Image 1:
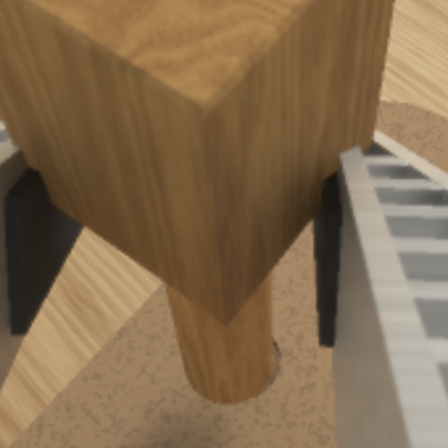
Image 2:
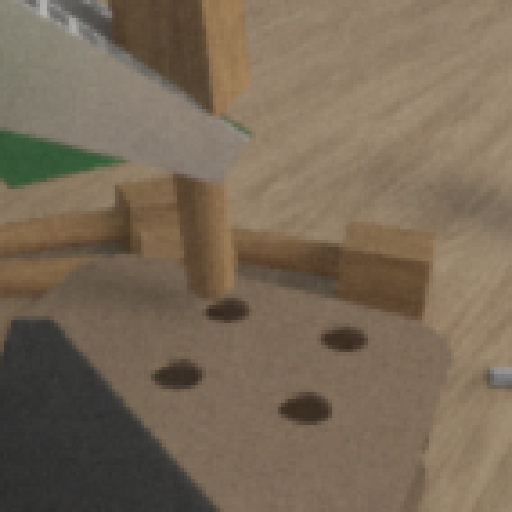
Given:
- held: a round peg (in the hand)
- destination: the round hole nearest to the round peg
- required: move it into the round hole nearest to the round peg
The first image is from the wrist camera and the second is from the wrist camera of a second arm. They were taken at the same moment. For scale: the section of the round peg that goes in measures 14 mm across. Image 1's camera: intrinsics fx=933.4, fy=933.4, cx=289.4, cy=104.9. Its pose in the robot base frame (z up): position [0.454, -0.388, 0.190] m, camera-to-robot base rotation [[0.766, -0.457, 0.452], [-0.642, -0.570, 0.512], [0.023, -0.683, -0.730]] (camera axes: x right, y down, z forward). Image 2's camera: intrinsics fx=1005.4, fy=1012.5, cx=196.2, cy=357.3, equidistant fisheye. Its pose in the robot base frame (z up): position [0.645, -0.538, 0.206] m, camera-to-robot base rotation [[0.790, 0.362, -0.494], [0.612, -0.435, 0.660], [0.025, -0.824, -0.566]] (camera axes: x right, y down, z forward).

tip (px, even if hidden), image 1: (229, 364)
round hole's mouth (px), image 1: (237, 360)
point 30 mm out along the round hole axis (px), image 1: (234, 259)
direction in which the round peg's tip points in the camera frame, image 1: [-0.01, 0.58, 0.82]
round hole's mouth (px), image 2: (225, 309)
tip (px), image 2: (212, 289)
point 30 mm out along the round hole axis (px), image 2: (230, 219)
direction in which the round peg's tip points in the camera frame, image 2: [0.11, 0.81, 0.58]
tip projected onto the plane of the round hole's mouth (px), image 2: (211, 308)
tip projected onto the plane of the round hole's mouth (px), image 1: (230, 383)
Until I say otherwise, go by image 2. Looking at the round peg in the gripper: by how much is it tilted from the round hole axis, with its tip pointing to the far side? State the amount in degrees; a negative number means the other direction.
+1
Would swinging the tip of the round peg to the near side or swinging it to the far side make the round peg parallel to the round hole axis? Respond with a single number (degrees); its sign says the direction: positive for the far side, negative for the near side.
-1
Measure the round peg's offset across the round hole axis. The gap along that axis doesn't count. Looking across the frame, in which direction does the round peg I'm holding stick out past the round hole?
To the left.
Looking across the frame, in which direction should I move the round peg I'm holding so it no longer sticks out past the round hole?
To the right.
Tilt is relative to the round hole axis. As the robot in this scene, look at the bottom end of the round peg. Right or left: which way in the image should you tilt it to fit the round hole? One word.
left
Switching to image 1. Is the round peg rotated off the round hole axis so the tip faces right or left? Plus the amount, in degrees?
right, 1 degree
